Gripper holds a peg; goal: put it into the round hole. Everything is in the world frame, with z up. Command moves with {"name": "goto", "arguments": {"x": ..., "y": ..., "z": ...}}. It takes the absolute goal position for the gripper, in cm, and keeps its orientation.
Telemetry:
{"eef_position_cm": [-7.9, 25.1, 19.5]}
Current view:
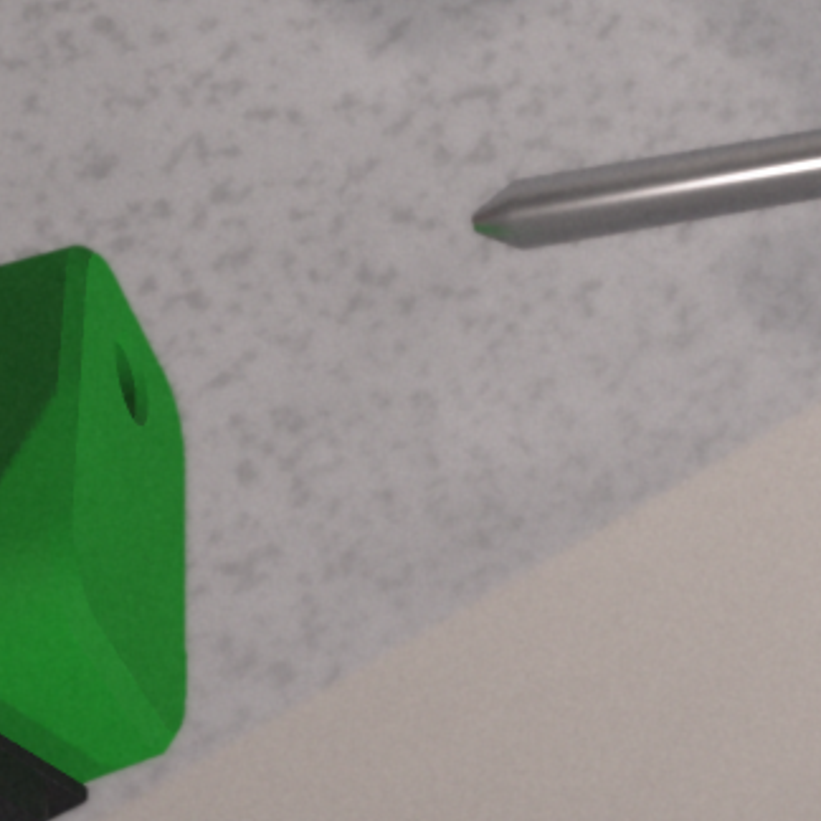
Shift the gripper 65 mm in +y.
{"name": "goto", "arguments": {"x": -7.9, "y": 31.6, "z": 19.5}}
